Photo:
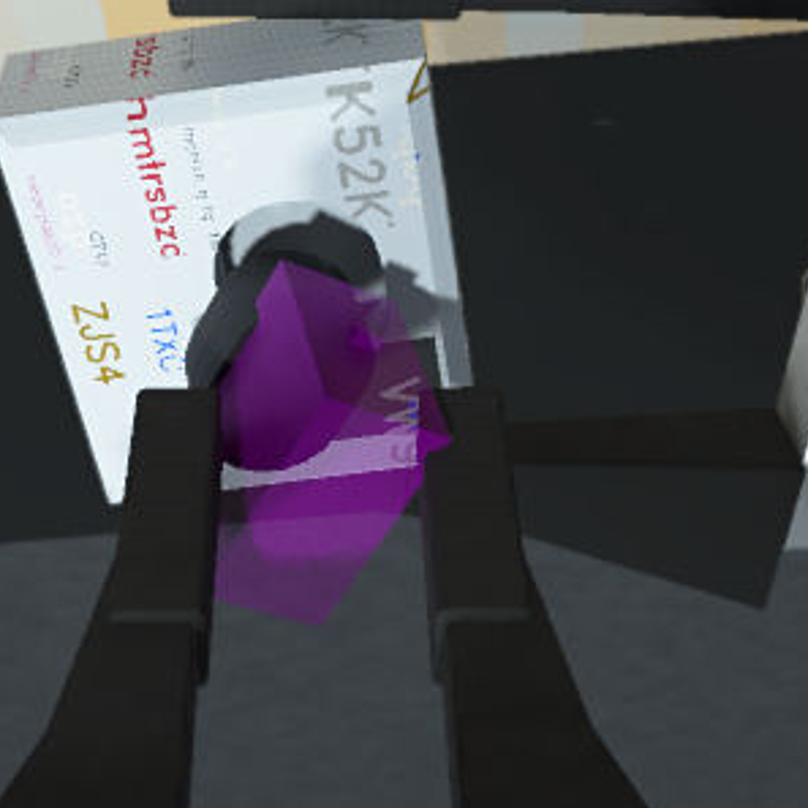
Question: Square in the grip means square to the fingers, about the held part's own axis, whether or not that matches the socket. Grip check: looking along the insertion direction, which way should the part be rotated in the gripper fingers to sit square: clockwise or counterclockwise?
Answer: Counterclockwise
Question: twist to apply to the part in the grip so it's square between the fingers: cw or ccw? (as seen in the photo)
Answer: ccw
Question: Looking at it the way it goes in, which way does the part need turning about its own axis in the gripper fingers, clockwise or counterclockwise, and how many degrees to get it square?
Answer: 29° counterclockwise
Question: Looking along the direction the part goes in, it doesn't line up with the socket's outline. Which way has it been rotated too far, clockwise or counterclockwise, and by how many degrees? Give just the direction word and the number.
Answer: clockwise 39
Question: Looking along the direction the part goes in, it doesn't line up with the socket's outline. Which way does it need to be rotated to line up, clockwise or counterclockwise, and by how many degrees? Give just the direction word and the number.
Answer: counterclockwise 39
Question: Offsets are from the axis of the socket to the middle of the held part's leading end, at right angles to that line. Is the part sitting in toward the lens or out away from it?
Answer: out
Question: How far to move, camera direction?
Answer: 3.3 mm toward the camera.
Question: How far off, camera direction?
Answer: 3.3 mm too far from the camera.
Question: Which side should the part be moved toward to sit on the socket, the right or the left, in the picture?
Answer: right
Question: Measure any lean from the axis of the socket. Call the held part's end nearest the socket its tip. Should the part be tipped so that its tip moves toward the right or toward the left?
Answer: Its tip should move toward the right.
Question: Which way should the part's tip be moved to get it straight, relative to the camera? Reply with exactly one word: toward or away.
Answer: toward
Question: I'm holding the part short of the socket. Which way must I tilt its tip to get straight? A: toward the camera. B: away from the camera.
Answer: A
